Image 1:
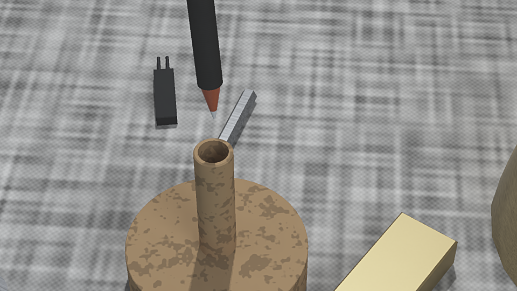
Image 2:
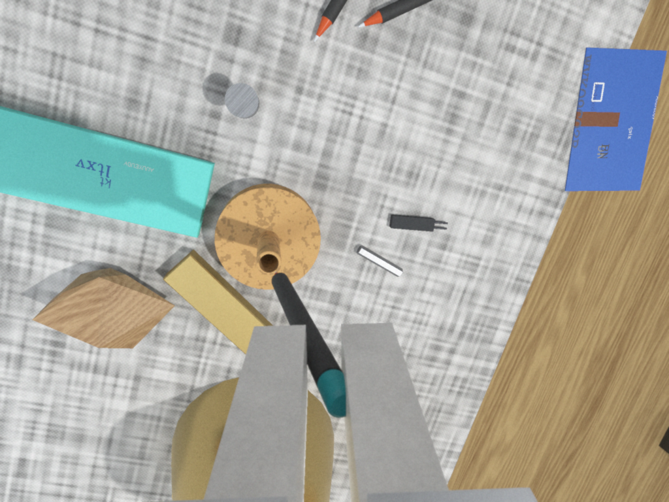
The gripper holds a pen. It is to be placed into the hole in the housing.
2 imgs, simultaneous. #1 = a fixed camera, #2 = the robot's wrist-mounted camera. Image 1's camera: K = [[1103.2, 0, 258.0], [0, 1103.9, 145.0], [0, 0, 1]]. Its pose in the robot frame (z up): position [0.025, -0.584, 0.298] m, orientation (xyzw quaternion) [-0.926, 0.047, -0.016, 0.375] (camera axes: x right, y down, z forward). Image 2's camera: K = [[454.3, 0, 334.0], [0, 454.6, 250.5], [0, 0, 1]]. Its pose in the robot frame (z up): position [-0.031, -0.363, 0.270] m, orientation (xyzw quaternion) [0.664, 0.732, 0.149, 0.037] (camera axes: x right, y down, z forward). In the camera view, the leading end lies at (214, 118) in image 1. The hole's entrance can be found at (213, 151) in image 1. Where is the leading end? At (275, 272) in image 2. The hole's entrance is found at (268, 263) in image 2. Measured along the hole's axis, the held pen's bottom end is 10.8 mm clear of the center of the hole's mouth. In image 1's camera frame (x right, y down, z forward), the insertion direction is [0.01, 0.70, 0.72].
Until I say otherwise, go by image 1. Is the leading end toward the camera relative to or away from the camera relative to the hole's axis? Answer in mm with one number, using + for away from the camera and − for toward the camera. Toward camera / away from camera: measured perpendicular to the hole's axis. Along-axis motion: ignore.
3
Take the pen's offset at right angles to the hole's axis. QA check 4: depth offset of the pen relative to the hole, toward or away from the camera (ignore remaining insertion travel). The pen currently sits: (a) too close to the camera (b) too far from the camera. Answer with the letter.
b
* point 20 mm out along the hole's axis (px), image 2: (269, 276)
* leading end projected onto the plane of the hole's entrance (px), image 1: (215, 143)
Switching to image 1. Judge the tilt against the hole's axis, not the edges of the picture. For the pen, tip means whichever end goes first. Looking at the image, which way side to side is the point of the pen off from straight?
Right
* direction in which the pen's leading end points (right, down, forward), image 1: [0.07, 0.77, 0.64]
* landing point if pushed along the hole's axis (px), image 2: (275, 265)
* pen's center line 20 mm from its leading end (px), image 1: (207, 62)
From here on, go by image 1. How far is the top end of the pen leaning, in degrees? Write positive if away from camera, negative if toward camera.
+6°
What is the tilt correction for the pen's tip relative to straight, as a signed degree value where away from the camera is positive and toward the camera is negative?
+6°
